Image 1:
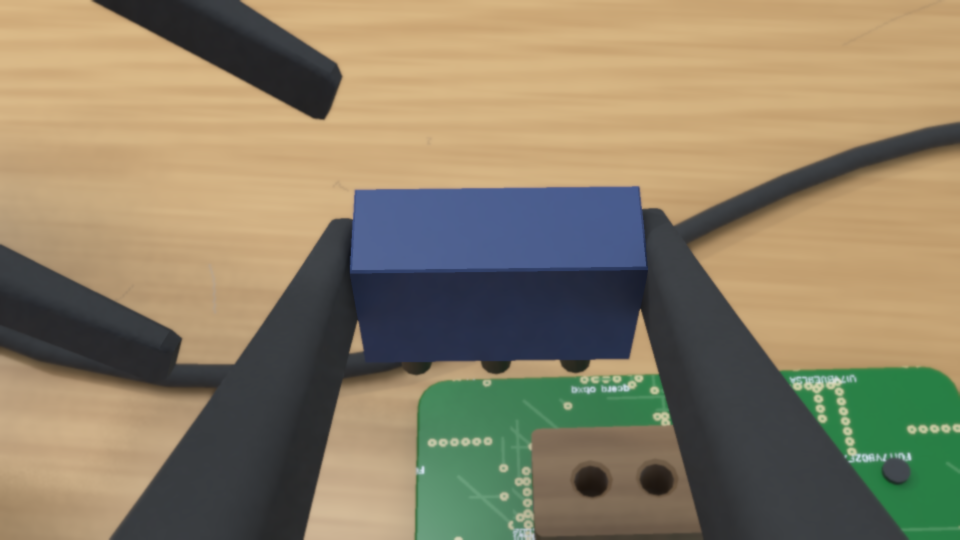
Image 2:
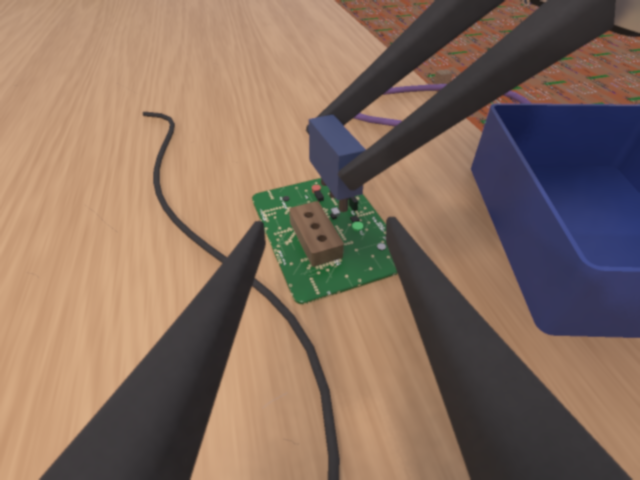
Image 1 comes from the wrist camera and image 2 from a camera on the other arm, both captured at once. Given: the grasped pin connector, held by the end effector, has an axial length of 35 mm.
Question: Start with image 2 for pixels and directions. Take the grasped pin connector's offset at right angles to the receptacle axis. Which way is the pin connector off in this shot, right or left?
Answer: It's off to the right.
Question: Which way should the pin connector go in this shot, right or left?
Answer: It should go left.
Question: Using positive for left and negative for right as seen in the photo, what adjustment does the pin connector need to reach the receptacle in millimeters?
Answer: +10.8 mm
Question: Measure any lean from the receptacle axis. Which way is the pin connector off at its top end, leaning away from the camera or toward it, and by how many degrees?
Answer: Away from the camera, 2.4°
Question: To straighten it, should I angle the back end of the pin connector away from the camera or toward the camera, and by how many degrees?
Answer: Toward the camera, 2.4 degrees
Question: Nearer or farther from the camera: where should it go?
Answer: farther
